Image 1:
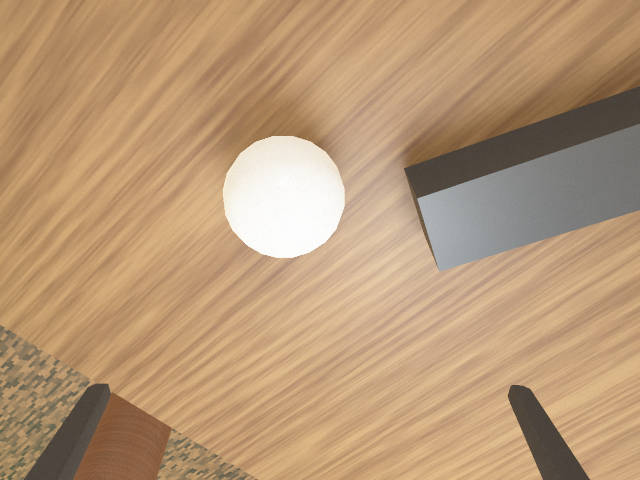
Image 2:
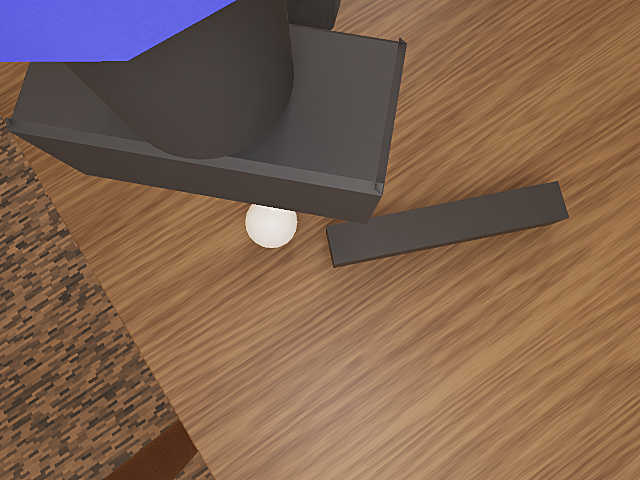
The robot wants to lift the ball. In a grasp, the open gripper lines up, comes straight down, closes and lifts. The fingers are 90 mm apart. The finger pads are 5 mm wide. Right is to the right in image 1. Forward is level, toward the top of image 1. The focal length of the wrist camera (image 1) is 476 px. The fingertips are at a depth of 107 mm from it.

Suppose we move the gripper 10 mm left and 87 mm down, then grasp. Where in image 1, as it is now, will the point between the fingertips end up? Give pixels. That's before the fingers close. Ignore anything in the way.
(285, 215)

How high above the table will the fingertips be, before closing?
28 mm

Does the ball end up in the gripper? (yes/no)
yes

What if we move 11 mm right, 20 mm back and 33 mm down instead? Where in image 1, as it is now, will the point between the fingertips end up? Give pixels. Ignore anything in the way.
(346, 353)

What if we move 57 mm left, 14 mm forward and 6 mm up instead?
(23, 363)

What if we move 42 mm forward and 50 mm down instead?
(310, 139)

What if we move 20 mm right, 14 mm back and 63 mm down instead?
(369, 280)

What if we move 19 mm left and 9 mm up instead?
(217, 423)

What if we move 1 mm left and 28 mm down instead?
(306, 312)
